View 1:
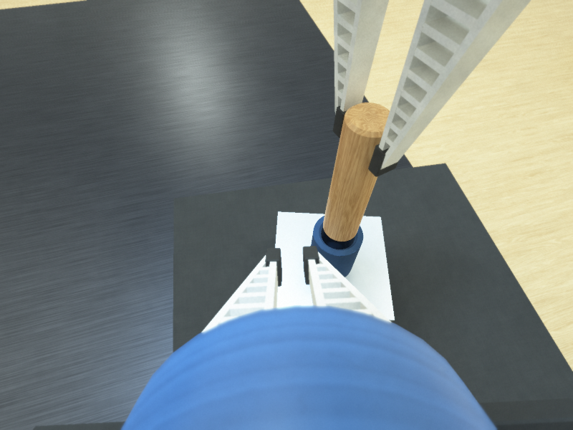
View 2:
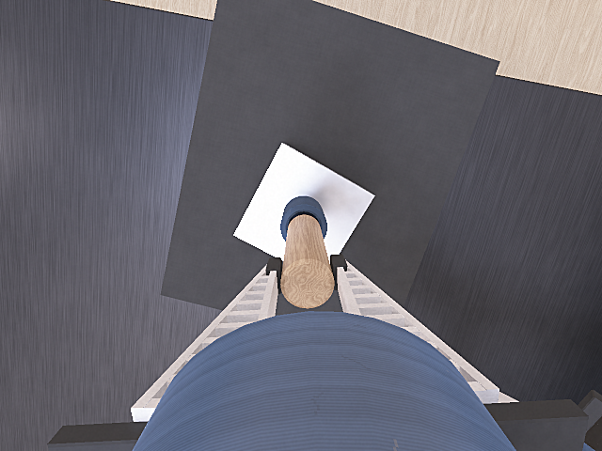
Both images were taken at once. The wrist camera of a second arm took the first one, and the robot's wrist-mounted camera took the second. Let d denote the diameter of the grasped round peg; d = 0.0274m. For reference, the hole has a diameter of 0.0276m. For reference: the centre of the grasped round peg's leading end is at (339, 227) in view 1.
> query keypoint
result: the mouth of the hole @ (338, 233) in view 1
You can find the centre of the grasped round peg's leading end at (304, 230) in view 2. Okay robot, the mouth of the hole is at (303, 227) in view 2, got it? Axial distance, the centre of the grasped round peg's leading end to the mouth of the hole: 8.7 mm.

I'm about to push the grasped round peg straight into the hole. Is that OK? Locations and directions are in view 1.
Yes. It's lined up and straight, so slide it straight in.
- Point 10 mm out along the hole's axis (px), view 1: (340, 226)
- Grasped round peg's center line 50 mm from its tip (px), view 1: (351, 187)
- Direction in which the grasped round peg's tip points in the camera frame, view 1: [-0.02, 0.57, 0.82]
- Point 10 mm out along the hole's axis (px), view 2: (304, 230)
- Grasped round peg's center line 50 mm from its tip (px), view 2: (305, 249)
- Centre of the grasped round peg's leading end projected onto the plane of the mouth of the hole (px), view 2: (304, 227)
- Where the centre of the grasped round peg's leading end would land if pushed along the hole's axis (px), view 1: (338, 233)
